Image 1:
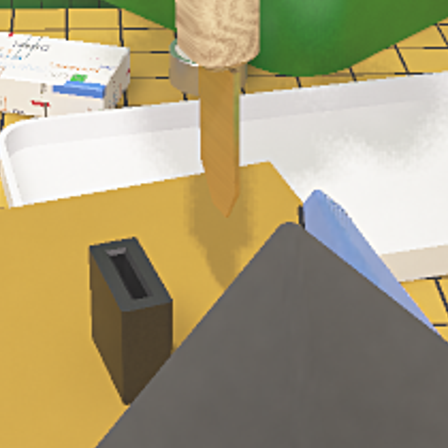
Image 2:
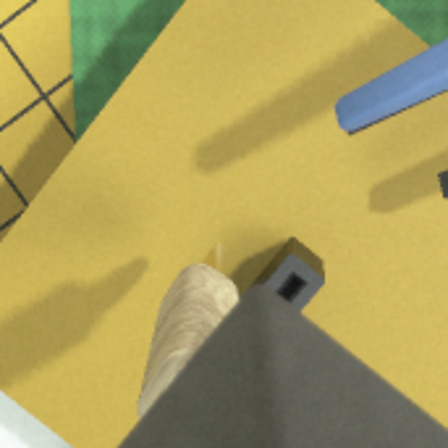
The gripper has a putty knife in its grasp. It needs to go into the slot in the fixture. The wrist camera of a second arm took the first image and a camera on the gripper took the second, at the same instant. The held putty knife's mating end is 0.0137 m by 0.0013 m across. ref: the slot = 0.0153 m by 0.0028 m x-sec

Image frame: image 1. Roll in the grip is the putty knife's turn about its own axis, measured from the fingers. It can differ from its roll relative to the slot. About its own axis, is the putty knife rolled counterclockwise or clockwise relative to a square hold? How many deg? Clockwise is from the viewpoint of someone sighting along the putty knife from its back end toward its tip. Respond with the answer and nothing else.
6 deg counterclockwise

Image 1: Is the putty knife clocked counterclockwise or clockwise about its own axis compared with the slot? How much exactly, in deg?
6 deg counterclockwise

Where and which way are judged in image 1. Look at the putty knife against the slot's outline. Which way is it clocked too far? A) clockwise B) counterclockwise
B

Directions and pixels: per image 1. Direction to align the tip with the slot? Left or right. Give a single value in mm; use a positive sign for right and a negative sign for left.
-17.5

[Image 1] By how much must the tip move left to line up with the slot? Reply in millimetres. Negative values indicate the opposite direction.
17.5

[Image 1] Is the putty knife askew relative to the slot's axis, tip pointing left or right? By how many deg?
3 deg right

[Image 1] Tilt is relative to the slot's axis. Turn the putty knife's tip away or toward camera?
toward

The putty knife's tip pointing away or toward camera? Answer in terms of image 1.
away

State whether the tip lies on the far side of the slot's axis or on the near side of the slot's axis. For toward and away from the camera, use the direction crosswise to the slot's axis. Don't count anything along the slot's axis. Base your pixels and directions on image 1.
Far side

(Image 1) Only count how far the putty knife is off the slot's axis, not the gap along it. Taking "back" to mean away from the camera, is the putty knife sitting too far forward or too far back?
too far back

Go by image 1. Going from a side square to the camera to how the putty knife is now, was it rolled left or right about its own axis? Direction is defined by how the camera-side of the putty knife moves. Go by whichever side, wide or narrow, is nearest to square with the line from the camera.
Right
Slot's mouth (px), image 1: (129,272)
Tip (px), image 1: (220,210)
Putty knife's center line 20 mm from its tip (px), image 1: (219,121)
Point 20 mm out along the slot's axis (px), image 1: (127,184)
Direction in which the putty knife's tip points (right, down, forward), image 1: [0.01, 0.80, 0.60]
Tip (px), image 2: (202,264)
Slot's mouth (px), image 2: (276,305)
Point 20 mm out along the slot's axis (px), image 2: (274,326)
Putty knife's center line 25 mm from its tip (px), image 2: (199,290)
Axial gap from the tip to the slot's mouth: 9.6 mm
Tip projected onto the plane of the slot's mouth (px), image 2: (205,255)
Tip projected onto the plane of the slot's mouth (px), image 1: (219,250)

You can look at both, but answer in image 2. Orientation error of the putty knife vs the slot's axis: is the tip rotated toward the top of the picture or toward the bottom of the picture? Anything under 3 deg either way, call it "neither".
neither

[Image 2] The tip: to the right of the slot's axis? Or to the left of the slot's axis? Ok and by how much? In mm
15.7 mm left

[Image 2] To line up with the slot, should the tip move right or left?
Right
